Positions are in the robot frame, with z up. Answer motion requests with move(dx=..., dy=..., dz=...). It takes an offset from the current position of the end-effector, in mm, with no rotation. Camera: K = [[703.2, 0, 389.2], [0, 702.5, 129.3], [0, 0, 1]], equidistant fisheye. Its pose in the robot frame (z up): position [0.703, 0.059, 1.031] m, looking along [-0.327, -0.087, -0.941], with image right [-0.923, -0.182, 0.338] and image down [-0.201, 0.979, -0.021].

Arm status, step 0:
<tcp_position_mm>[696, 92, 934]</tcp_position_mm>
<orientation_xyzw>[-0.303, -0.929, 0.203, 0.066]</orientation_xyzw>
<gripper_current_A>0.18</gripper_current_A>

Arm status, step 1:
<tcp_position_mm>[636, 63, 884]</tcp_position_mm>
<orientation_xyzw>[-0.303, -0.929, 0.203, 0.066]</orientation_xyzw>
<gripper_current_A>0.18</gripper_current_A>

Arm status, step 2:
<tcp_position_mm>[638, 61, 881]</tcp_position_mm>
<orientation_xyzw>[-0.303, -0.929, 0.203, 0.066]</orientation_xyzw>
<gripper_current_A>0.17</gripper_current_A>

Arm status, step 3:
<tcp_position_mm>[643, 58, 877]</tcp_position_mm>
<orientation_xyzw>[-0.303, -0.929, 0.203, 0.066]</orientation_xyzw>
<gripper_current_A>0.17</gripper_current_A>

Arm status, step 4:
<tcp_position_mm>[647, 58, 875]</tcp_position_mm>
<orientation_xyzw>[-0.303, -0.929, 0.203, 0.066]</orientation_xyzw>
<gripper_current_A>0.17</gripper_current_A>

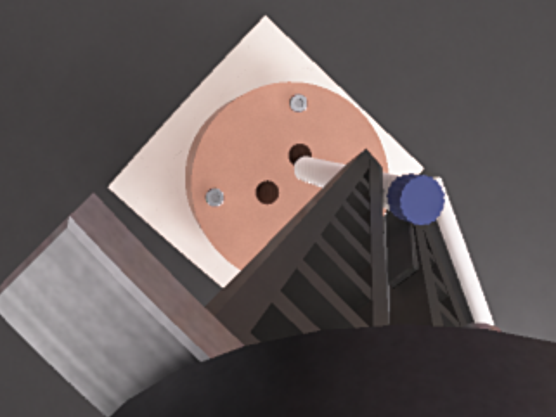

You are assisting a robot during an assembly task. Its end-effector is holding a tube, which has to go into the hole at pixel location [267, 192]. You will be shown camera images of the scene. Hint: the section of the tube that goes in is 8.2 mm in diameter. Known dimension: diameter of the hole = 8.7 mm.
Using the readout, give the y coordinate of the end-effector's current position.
58
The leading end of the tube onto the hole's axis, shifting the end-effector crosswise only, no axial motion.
move(dx=7, dy=11, dz=0)
